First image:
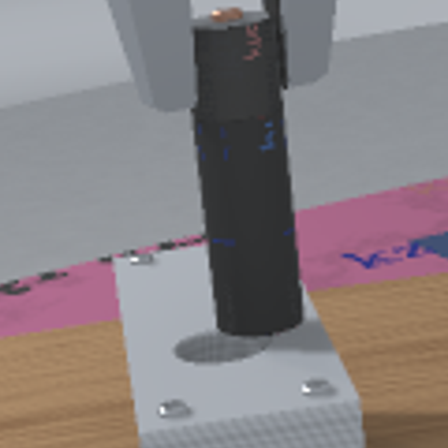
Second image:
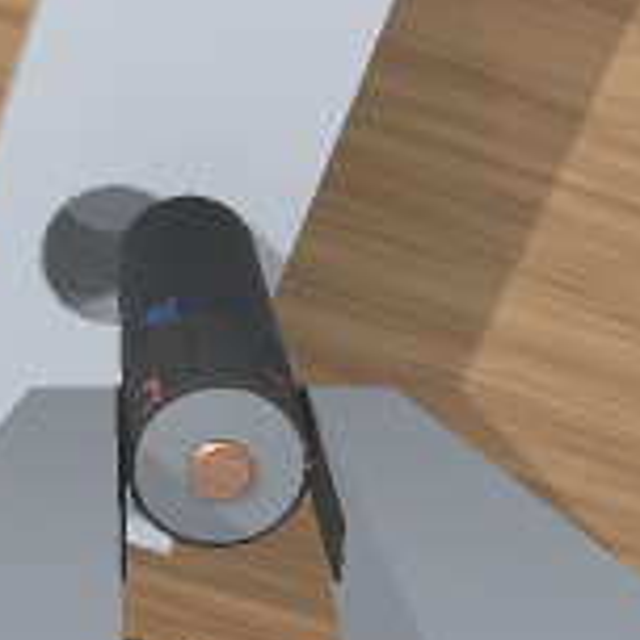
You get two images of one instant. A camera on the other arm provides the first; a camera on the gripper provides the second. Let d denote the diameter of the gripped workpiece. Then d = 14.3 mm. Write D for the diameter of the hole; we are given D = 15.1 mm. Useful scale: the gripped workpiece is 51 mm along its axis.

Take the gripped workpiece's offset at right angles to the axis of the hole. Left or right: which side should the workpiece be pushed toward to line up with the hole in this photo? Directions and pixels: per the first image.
left
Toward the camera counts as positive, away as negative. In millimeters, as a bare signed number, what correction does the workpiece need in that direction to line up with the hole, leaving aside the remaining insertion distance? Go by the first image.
3.2
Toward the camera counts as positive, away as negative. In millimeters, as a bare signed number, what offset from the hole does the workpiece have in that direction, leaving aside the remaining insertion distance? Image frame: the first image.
-3.2
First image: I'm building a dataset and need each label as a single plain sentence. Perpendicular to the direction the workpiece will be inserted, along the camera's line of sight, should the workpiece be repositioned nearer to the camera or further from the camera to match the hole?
It should be repositioned nearer to the camera.
